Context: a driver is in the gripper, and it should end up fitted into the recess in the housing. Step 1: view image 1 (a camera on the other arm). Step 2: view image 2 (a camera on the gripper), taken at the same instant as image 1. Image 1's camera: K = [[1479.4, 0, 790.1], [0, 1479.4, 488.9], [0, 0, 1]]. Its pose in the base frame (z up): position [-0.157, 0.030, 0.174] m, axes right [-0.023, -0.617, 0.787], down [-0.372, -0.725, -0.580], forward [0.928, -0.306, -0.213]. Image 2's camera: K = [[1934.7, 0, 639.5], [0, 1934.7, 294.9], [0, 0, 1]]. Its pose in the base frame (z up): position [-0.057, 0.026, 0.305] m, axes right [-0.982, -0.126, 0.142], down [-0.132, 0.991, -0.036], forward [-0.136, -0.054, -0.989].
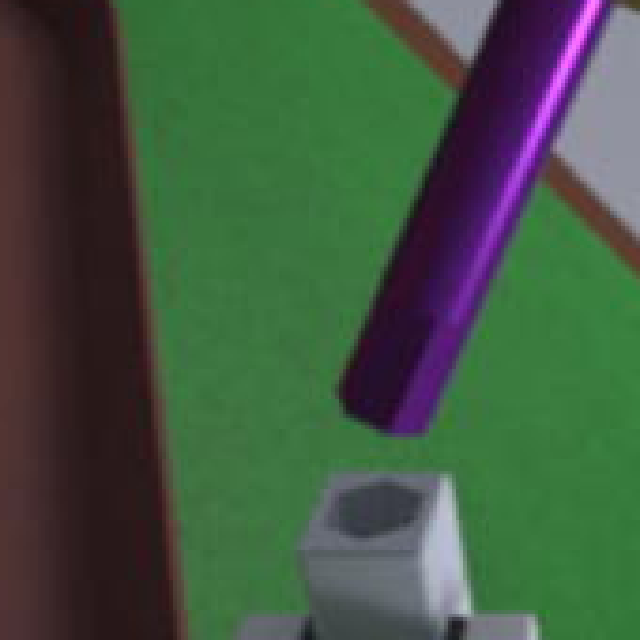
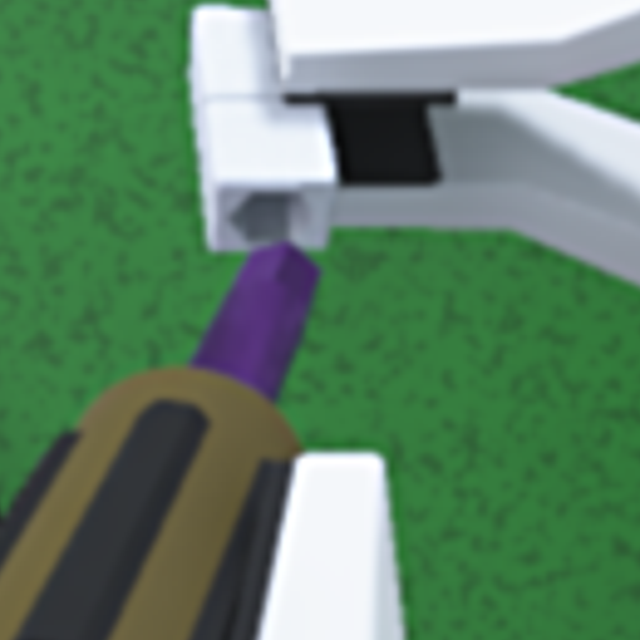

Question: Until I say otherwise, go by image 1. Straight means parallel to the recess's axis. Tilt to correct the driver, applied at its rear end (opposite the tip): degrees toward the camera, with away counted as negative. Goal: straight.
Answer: 9°
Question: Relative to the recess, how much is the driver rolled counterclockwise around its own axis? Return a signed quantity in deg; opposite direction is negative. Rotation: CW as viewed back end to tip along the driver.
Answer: 22
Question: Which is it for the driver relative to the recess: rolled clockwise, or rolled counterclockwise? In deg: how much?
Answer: 22 degrees counterclockwise
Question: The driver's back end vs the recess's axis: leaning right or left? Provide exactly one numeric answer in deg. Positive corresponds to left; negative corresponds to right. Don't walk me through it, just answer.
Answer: -31
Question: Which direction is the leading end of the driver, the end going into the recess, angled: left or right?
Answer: left
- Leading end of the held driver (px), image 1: (378, 418)
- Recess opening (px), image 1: (374, 509)
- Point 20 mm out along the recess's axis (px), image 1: (329, 285)
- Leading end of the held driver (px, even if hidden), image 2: (282, 276)
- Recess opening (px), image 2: (272, 217)
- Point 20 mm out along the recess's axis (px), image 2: (296, 389)
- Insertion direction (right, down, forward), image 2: [-0.22, -0.77, 0.60]
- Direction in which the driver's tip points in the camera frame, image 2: [0.00, -0.38, 0.93]
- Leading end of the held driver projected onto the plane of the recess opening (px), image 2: (272, 205)
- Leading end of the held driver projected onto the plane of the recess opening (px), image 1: (395, 508)
